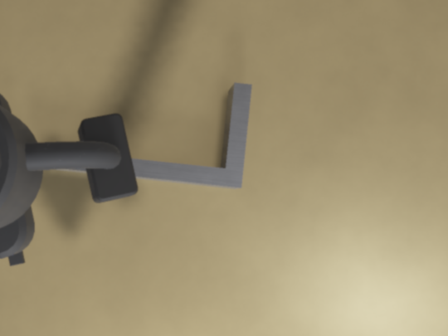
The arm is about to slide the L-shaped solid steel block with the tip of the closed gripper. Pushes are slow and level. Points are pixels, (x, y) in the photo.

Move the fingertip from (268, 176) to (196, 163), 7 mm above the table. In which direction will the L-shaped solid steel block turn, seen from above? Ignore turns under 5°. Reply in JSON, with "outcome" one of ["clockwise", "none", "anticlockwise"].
{"outcome": "none"}

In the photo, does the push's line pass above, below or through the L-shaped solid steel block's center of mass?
Through it
